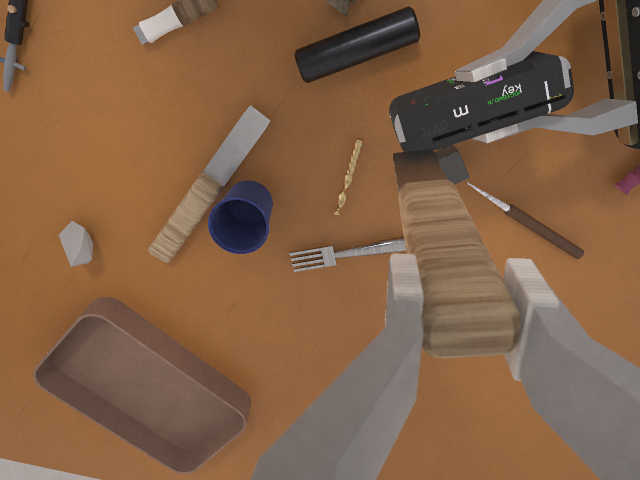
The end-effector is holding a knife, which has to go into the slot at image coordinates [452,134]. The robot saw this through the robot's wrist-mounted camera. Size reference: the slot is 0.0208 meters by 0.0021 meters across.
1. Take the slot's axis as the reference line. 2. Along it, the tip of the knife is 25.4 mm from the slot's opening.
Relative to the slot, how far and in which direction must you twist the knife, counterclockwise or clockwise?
Twist it 12° counterclockwise.

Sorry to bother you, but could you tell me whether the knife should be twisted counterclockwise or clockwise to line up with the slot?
Counterclockwise

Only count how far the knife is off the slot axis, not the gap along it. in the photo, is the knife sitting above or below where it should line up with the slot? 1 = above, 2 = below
2

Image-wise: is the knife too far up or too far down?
Too far down

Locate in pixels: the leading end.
[412, 151]

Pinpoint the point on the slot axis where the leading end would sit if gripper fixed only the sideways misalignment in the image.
[462, 145]

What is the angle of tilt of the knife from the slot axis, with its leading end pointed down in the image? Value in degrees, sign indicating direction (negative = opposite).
0

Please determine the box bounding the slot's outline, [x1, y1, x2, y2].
[433, 125, 472, 142]

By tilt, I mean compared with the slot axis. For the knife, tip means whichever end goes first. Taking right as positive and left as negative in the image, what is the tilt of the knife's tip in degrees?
2°

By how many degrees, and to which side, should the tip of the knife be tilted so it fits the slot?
2° to the left

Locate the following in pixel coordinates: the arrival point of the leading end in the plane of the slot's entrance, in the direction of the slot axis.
[406, 139]

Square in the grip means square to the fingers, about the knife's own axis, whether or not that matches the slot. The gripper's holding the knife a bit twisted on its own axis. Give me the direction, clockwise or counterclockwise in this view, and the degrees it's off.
Counterclockwise, 8°

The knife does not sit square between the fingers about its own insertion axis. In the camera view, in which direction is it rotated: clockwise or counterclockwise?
Counterclockwise

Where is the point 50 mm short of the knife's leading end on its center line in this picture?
[422, 183]

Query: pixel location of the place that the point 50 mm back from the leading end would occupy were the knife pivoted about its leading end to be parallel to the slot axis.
[427, 183]

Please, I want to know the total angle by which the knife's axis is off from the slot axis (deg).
2°
